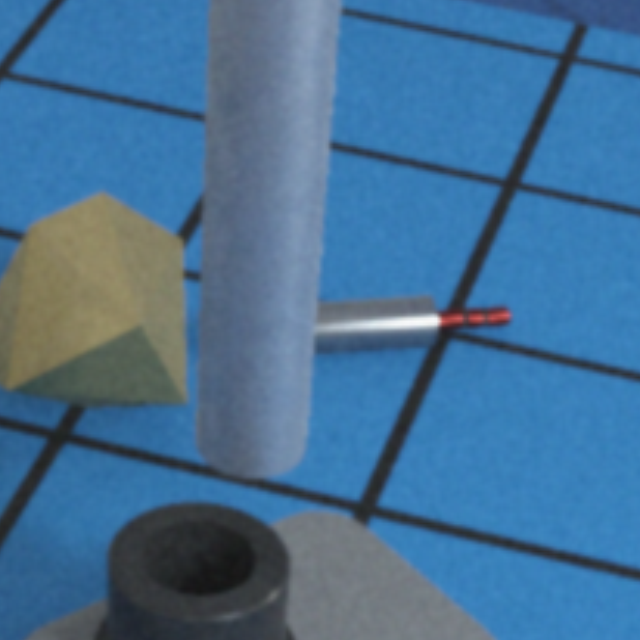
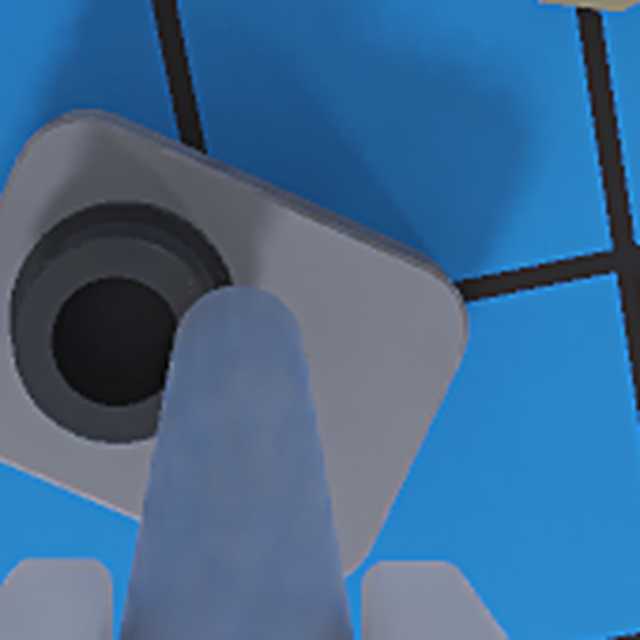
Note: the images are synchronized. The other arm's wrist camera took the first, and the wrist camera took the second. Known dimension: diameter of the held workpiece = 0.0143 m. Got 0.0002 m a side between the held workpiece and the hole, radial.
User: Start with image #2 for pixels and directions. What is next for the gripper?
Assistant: Shift the held workpiece 13.9 mm left and 0.5 mm toward the bottom of the picture. Then push it straight in.
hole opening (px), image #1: [198, 558]
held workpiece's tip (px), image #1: [250, 443]
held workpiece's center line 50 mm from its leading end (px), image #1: [270, 82]
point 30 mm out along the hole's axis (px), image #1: [205, 362]
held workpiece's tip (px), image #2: [238, 350]
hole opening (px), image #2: [116, 342]
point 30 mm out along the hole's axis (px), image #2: [99, 390]
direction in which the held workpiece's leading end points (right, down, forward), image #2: [0.01, -0.28, 0.96]
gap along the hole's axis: 9.0 mm
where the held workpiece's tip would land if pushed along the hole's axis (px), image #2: [238, 337]
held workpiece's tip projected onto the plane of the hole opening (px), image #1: [247, 499]
